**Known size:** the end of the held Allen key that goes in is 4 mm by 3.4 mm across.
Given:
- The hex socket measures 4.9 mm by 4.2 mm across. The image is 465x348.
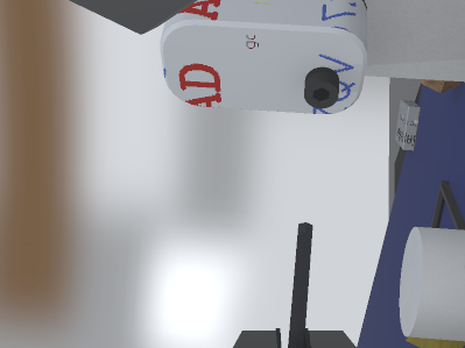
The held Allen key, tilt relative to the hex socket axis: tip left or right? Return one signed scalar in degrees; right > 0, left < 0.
1

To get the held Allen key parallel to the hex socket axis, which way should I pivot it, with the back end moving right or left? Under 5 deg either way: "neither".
neither

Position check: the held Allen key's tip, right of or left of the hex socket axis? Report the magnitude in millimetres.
left, 2 mm

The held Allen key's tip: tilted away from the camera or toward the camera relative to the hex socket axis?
toward
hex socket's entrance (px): [321, 95]
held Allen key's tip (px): [305, 226]
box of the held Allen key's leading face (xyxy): [298, 221, 313, 230]
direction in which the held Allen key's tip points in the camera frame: [0.10, -0.89, 0.44]
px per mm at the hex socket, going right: 3.7
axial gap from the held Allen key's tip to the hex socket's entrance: 44 mm
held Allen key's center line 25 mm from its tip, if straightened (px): [299, 318]
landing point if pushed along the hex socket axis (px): [313, 95]
